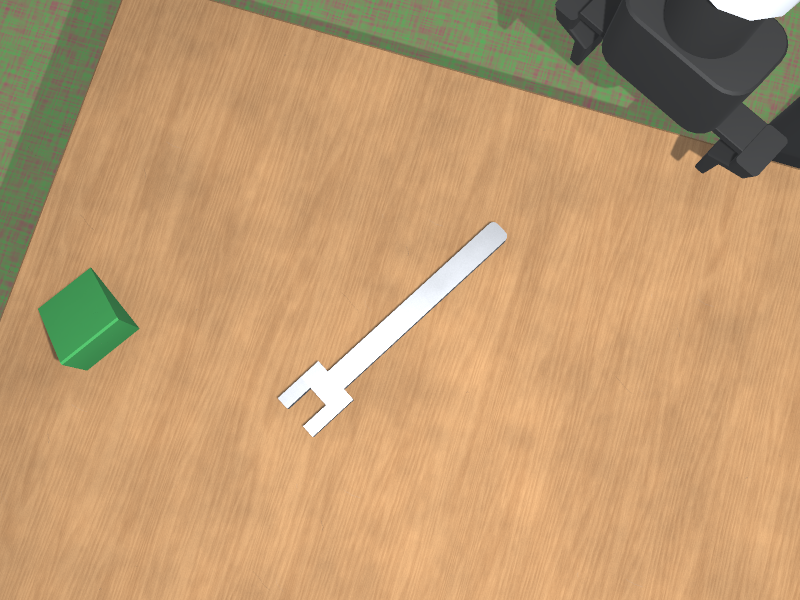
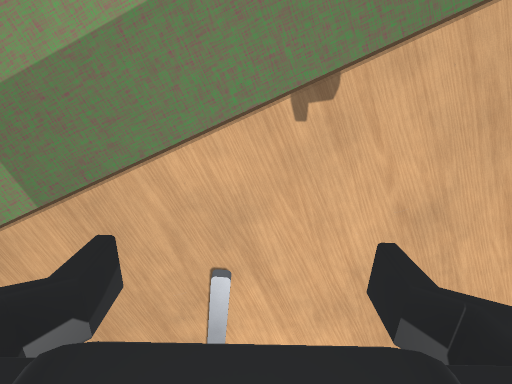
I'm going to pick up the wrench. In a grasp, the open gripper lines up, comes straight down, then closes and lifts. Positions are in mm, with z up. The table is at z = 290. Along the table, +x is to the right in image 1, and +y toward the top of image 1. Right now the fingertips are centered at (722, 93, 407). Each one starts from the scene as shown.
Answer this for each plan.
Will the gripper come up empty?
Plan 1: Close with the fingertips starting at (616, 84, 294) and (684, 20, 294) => Yes
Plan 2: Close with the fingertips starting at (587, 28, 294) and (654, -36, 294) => No
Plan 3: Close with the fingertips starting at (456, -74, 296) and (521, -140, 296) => Yes
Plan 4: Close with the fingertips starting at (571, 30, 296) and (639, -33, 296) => No
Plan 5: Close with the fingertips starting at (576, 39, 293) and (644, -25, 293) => No
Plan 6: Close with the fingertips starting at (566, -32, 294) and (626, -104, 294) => Yes
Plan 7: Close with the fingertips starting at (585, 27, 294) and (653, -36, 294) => No
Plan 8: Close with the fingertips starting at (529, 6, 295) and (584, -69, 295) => No
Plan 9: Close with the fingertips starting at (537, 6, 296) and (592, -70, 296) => No
